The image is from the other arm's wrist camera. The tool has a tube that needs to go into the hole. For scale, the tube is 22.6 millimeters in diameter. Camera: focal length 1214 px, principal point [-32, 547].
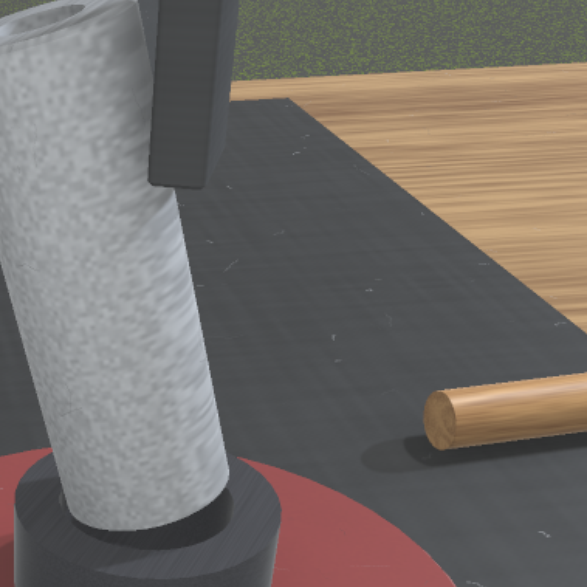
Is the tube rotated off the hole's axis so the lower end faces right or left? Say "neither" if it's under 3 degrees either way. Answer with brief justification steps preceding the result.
Lower end at [147, 485]
50 mm back along its center line: [62, 125]
If it were straight, that would be at [174, 115]
The difference has a component of 112.4 px left
At about 8.64 px/mm, that's 112.4 / 8.64 = 13.0 mm
Its back end leans asin(13.0 / 50) = 15° that way, so its lower end points right
Answer: Right

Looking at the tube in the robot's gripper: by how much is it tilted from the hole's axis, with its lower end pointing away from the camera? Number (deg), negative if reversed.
-1

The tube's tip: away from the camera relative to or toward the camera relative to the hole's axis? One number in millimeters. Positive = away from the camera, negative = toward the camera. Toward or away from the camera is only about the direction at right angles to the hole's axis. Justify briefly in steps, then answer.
Lower end at [147, 485], hole at [146, 500]
Gap along the axis ≈ 3.1 mm
Pushed straight in, it lands at [145, 503]
Its miss has a component of 3.6 px toward the camera
Scale that way ≈ 3.86 px/mm
Offset = 3.6 / 3.86 = 0.9 mm
Answer: -0.9

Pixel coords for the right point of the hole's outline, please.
[234, 506]

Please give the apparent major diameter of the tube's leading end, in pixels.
164 px

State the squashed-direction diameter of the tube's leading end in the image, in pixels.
80 px

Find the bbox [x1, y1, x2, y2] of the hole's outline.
[59, 456, 234, 550]

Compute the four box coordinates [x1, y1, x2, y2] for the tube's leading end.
[67, 443, 228, 530]

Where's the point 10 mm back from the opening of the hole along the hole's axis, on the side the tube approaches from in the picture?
[151, 438]

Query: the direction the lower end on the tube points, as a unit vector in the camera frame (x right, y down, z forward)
[0.27, 0.82, 0.50]

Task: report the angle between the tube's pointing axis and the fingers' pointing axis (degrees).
15 degrees

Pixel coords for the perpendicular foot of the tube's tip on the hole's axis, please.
[147, 481]

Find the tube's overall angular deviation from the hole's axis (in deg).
15 degrees
